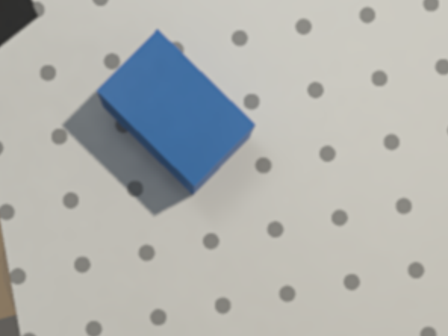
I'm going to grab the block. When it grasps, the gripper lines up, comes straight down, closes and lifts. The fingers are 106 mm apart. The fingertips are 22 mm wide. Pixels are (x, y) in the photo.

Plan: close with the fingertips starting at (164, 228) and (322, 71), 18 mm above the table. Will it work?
Yes.
